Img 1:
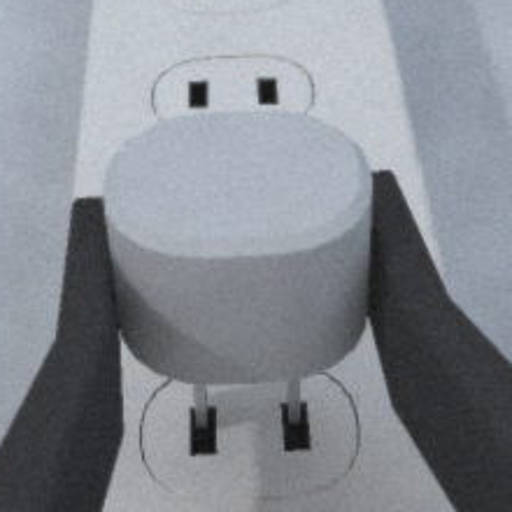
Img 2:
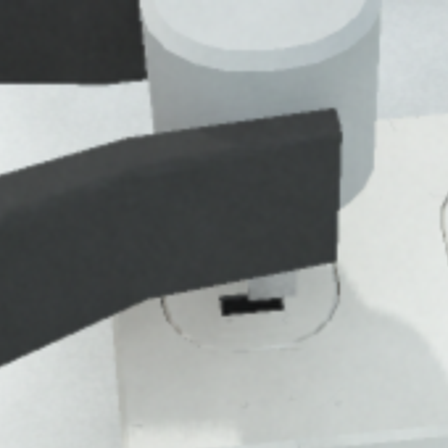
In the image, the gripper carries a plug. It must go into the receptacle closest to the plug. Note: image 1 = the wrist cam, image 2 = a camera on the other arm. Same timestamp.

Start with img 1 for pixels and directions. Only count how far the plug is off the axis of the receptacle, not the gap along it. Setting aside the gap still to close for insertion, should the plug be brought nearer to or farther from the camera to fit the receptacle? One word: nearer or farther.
nearer

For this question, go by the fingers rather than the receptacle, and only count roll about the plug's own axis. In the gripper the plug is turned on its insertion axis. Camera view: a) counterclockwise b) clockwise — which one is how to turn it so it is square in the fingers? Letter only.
a

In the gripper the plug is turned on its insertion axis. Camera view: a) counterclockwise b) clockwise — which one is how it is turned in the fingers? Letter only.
b

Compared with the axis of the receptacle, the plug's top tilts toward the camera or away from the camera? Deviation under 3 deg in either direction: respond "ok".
ok
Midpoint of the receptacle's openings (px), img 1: (249, 428)
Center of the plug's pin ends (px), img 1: (247, 409)
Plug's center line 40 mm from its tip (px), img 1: (237, 187)
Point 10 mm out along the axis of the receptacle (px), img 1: (247, 378)
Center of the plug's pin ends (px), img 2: (266, 262)
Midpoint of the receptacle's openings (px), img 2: (246, 268)
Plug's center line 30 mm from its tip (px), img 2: (260, 64)
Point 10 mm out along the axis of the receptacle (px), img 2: (244, 209)
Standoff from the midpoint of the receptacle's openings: 0.7 mm
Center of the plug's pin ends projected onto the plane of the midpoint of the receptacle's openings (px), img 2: (266, 266)
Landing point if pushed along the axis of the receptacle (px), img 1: (247, 412)
